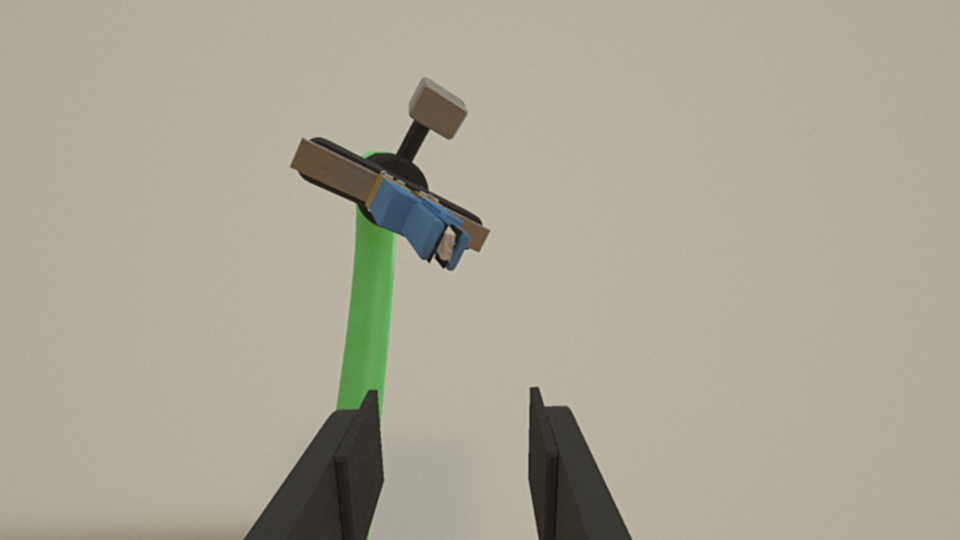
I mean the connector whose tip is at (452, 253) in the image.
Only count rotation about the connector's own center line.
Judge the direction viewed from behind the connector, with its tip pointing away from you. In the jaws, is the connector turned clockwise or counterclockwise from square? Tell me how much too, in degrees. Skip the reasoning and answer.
17° clockwise

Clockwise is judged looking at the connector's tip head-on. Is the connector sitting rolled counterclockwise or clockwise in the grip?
counterclockwise

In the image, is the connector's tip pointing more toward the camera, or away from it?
toward
